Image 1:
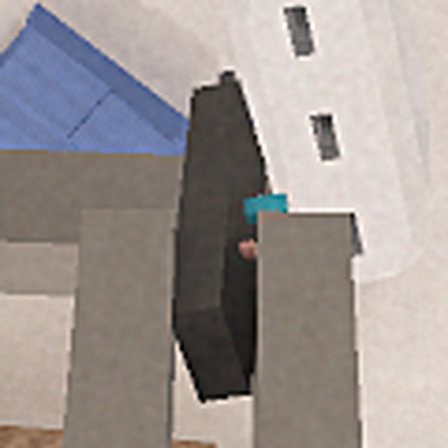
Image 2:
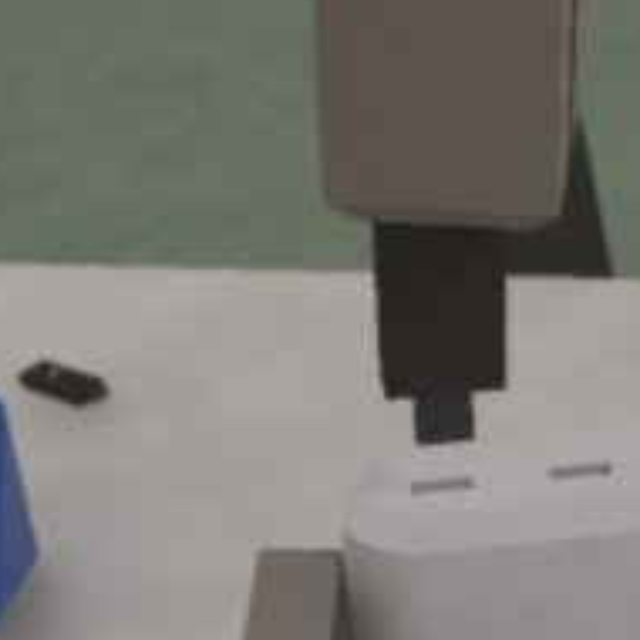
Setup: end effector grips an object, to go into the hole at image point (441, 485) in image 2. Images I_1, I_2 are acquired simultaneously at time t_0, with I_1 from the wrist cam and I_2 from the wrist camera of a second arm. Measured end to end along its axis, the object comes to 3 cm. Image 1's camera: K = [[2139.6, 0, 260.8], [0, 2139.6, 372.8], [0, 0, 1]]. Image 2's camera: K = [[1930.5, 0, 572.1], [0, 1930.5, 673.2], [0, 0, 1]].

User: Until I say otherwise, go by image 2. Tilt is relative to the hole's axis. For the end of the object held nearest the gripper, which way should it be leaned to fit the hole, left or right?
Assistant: left
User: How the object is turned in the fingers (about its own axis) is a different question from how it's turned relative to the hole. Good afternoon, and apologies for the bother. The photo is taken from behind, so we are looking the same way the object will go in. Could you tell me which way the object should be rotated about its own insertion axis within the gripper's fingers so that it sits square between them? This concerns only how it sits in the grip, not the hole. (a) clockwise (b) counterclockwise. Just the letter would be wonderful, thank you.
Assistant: a
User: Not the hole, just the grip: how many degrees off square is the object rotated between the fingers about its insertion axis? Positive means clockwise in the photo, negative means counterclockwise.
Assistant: -16°
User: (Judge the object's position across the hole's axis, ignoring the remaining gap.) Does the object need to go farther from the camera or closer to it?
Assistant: Farther from the camera, by 5.1 mm.
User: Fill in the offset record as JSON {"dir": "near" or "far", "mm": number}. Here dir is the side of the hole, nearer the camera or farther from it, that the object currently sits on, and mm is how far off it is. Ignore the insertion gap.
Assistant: {"dir": "near", "mm": 5.1}
